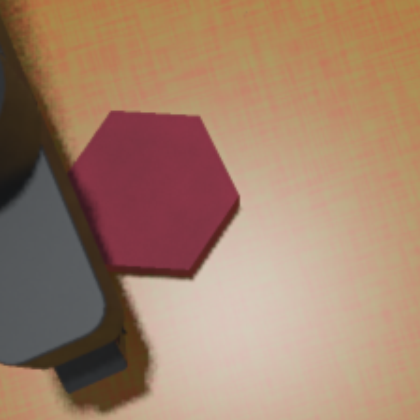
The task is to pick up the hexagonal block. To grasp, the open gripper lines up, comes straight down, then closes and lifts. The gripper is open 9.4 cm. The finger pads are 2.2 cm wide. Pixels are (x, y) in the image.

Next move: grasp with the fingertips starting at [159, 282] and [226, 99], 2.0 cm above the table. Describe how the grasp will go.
It's held firmly, and lifts cleanly.
